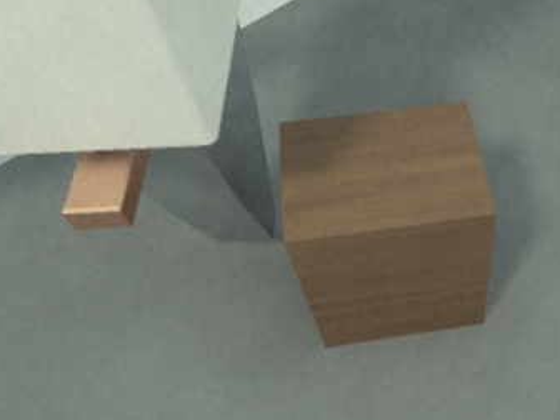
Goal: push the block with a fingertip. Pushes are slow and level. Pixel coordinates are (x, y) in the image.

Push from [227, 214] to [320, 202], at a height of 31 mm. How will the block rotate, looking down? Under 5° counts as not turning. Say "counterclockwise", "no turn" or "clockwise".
clockwise

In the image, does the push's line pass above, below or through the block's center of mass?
Above it

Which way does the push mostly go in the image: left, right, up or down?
right
